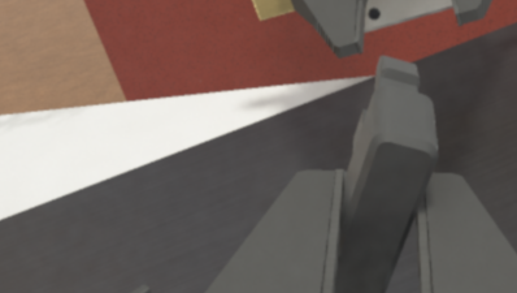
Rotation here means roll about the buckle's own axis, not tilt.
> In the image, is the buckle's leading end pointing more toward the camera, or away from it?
Away
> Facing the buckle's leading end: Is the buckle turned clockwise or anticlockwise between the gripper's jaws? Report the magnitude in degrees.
Anticlockwise, 16°
